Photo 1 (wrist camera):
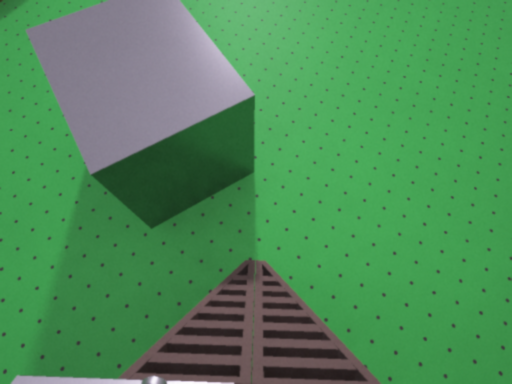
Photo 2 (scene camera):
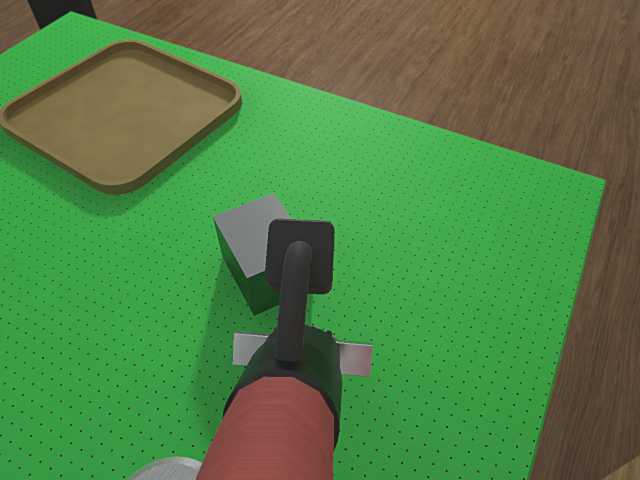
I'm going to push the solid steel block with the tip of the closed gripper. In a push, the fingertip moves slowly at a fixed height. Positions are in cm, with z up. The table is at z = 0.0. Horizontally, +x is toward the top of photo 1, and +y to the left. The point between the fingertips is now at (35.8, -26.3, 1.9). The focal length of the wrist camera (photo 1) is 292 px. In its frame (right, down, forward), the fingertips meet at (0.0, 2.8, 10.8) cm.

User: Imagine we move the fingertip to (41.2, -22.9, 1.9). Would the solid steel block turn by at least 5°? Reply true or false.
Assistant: false

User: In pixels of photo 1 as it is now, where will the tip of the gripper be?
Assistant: (178, 145)

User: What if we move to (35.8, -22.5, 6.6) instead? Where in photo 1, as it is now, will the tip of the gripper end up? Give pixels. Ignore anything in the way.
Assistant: (84, 234)
